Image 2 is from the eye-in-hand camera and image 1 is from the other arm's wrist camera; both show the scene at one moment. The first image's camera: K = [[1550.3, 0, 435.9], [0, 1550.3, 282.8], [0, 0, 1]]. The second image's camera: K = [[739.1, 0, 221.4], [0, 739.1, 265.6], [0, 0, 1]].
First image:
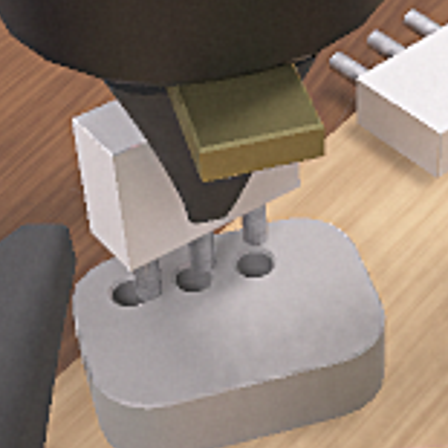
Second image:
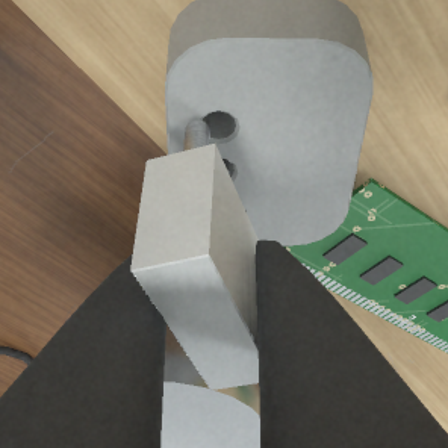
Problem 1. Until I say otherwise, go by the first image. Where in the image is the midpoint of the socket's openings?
(193, 276)

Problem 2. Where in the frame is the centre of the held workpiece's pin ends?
(203, 264)

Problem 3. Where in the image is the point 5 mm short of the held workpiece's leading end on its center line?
(201, 244)

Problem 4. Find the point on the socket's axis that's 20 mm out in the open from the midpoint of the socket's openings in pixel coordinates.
(184, 199)

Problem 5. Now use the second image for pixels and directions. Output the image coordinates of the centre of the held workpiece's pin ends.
(217, 173)

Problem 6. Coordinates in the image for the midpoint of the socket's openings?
(217, 172)

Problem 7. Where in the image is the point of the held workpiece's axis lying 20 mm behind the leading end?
(214, 245)

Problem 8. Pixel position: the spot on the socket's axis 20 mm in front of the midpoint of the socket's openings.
(217, 243)

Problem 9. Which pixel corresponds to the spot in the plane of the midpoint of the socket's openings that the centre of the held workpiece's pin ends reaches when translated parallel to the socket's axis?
(218, 164)

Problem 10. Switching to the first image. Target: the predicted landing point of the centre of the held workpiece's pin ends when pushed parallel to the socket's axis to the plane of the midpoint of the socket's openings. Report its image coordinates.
(204, 274)

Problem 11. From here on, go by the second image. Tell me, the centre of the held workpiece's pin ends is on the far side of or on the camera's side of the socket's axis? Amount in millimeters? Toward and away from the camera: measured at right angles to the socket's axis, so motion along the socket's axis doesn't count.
2 mm to the camera's side

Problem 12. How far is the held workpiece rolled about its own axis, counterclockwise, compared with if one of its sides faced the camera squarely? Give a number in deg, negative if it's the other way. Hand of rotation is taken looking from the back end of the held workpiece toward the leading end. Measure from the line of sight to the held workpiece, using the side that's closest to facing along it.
22

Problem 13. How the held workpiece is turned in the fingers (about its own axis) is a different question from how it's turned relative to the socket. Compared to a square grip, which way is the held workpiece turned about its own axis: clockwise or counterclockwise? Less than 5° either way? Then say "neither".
Counterclockwise

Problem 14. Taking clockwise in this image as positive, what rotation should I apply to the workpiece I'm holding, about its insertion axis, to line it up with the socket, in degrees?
+20°

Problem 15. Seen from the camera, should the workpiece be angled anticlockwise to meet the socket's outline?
No

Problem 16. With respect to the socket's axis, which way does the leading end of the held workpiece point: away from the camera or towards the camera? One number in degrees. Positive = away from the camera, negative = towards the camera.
1
